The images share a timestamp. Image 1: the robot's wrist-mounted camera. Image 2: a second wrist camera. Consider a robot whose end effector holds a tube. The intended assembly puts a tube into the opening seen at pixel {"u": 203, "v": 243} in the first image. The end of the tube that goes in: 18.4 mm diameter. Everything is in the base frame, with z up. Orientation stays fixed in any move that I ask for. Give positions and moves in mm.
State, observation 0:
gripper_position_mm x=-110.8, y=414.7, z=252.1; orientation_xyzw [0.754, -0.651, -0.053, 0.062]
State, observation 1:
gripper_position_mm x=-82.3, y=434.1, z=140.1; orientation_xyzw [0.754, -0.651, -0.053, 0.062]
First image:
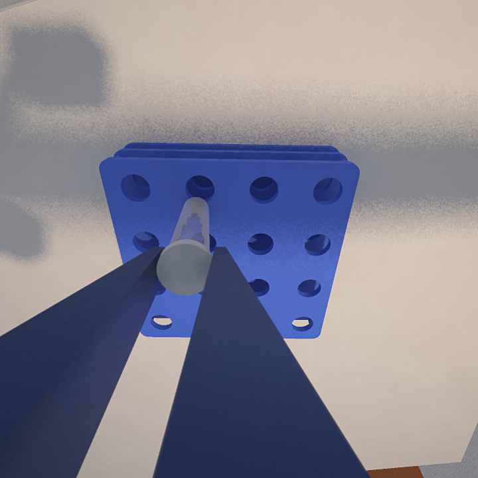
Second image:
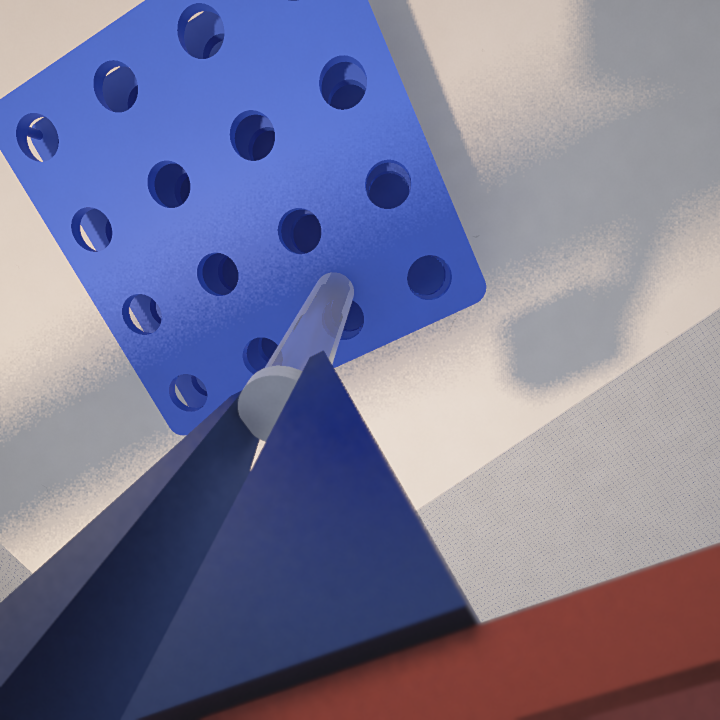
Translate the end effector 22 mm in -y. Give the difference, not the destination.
x=0.0, y=-22.0, z=0.0
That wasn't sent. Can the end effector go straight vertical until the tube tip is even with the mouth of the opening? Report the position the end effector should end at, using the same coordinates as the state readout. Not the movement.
x=-82.3, y=434.1, z=136.7
